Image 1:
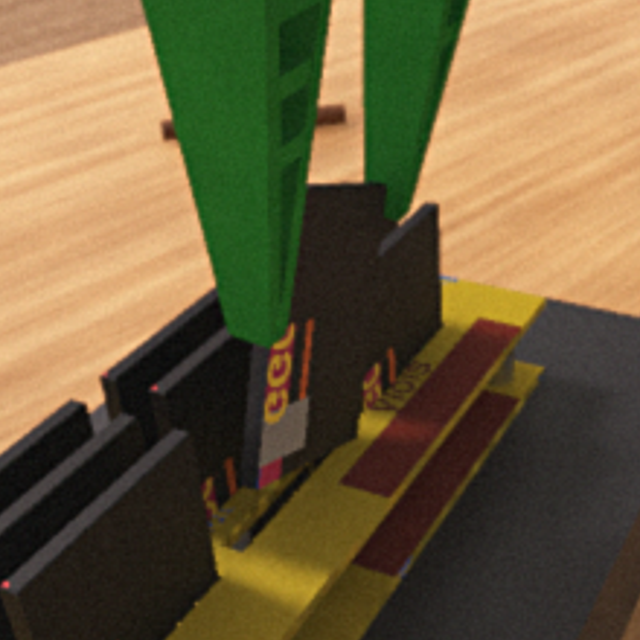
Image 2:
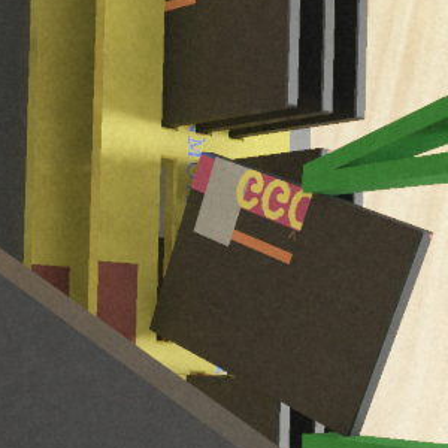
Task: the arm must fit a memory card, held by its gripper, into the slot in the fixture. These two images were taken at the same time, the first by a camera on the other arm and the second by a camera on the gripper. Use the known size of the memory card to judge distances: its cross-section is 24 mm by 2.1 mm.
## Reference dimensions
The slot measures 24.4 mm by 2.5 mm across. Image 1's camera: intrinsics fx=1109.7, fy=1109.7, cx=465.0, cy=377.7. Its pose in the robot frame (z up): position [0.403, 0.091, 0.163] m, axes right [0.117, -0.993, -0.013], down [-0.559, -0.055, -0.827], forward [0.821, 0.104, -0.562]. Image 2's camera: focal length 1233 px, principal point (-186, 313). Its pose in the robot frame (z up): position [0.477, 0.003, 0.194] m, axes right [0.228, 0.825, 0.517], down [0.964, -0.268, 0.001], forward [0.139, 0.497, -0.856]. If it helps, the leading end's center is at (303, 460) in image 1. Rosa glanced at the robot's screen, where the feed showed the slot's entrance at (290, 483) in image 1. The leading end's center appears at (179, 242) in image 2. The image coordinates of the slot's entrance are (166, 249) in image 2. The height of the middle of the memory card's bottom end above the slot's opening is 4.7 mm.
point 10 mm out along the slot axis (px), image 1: (281, 415)
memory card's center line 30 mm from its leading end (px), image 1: (330, 202)
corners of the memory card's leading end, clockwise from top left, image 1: (239, 486), (342, 434), (357, 438), (256, 491)
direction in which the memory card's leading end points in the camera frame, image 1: [-0.13, 0.96, 0.24]
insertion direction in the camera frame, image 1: [0.01, 0.83, 0.56]
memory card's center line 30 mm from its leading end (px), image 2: (374, 331)
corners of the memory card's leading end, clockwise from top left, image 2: (200, 151), (212, 152), (159, 328), (147, 328)
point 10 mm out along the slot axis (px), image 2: (227, 246)
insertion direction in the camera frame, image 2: [-0.52, 0.00, 0.86]
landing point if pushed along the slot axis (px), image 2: (152, 244)
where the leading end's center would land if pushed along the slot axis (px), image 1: (307, 491)
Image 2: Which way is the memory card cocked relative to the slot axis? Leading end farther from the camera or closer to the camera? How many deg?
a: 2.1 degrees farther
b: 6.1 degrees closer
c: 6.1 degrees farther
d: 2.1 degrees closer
a
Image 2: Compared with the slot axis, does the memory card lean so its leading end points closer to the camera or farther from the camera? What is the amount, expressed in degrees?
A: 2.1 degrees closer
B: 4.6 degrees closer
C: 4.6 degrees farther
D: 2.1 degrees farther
D
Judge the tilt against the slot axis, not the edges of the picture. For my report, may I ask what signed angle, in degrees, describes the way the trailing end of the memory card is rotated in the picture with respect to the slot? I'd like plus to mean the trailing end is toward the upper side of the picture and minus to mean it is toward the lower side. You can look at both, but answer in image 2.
-21.5°
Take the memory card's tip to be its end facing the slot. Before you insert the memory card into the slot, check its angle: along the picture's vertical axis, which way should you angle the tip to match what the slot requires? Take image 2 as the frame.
Down
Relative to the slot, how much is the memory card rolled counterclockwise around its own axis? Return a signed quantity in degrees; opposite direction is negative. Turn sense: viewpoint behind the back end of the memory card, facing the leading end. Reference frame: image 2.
2.1
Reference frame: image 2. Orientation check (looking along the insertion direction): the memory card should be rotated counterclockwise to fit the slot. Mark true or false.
False
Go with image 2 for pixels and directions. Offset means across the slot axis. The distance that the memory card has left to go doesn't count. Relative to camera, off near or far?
Near
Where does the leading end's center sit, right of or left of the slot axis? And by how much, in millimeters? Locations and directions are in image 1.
right, 2 mm
